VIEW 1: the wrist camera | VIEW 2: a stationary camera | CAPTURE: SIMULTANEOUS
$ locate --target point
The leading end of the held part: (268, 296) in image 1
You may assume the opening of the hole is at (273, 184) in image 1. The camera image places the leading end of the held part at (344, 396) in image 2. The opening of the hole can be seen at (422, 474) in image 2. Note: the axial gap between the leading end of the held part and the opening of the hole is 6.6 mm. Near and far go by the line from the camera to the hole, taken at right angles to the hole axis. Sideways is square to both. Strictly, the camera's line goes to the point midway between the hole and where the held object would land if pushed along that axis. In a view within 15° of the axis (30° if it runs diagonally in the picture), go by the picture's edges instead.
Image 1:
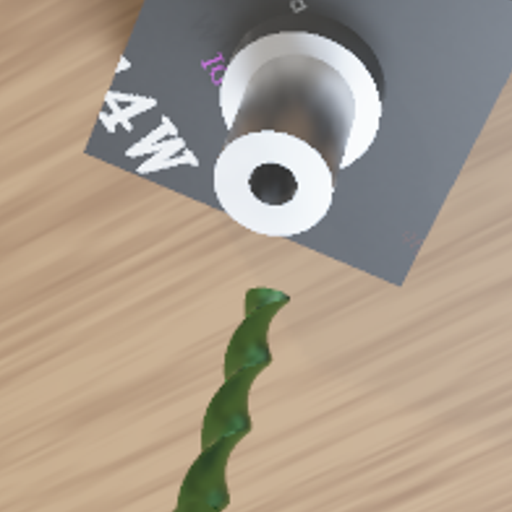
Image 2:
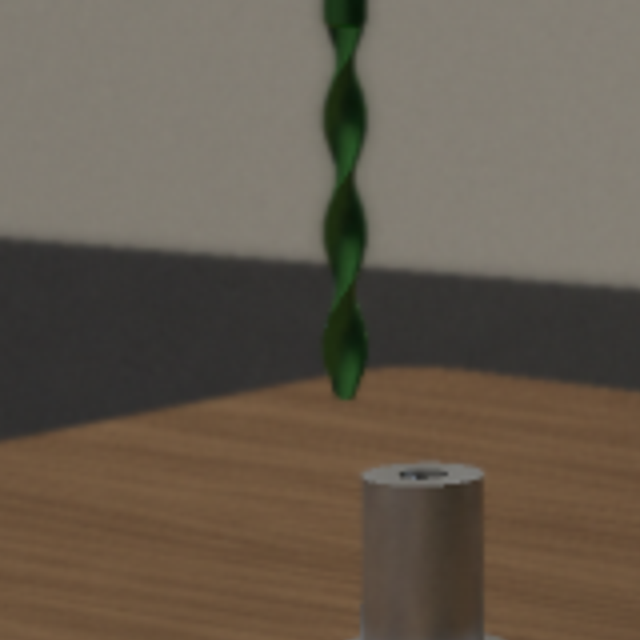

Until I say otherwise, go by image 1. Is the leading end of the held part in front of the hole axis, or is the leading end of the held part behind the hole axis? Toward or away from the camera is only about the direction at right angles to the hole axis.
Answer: Behind

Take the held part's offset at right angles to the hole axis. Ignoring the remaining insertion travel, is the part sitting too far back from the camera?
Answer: Yes.
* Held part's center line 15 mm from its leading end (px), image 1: (233, 406)
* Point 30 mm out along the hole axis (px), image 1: (199, 400)
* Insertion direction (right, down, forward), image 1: [0.03, -0.55, 0.83]
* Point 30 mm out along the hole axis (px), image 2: (424, 88)
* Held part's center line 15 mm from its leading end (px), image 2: (344, 200)
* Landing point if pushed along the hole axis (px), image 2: (344, 481)
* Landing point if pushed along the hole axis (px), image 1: (282, 253)

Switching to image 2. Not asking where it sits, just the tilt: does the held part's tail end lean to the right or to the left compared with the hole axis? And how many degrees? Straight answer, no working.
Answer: 0°
